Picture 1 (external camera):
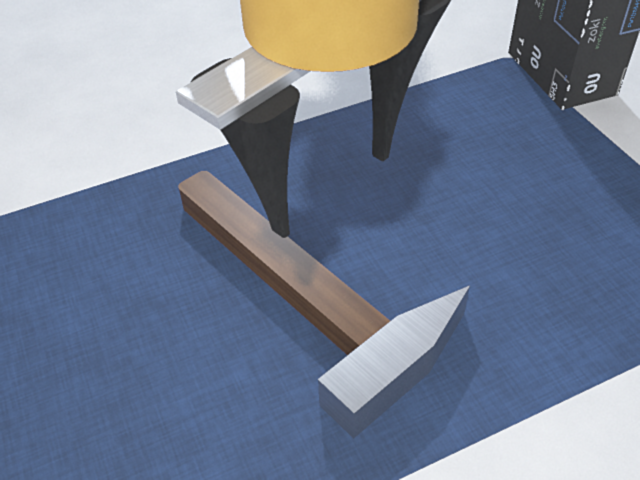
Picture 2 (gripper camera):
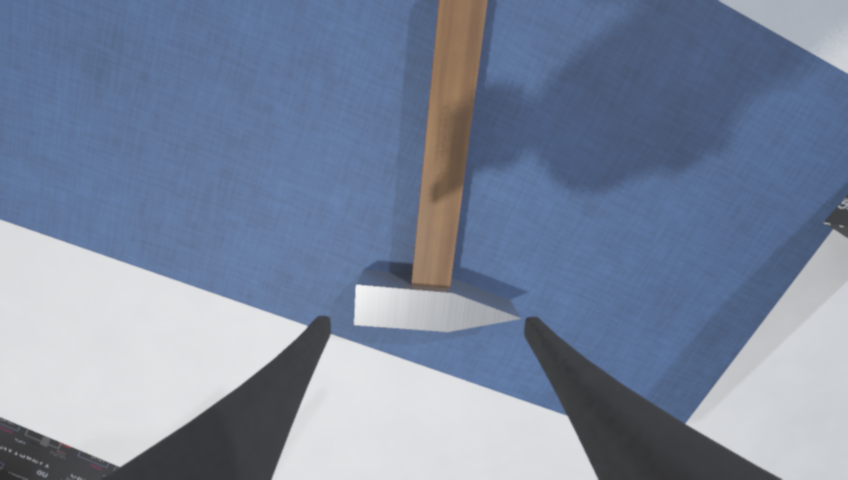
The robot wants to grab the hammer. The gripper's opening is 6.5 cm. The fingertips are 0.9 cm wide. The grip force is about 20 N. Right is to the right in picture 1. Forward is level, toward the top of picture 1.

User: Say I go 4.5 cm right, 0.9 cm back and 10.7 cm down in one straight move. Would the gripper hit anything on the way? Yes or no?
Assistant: Yes
